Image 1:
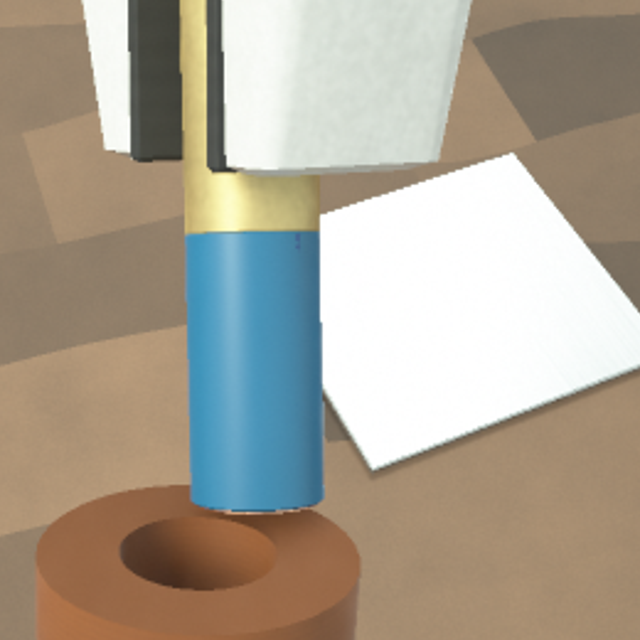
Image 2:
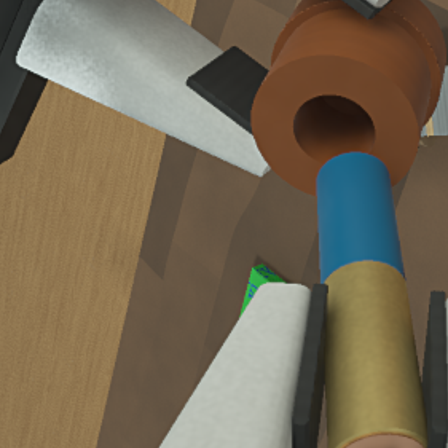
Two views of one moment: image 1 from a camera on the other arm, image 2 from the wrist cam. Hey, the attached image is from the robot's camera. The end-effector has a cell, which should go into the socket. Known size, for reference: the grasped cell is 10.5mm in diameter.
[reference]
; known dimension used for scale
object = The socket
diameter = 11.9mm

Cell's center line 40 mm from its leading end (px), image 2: (377, 428)
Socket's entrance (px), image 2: (334, 131)
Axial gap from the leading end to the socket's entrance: 1.3 mm
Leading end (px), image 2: (353, 179)
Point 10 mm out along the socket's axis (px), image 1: (202, 427)
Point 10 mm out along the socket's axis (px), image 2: (318, 171)
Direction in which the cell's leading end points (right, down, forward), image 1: [0.02, 1.00, 0.06]
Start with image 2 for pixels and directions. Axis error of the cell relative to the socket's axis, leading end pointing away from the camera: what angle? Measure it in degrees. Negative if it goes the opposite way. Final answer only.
0
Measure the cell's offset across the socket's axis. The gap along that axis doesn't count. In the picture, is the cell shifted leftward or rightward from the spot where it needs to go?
It's shifted rightward.
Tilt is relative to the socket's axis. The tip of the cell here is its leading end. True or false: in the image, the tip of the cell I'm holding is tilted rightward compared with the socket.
False
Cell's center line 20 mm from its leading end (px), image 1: (252, 247)
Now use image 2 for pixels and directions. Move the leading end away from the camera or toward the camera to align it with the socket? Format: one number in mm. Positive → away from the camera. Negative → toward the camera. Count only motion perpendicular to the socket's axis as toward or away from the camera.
-5.8
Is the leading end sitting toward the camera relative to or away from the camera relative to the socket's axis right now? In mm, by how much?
Away, 5.8 mm
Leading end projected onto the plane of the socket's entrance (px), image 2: (354, 174)
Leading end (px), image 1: (257, 502)
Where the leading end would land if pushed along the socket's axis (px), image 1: (256, 518)
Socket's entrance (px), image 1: (198, 551)
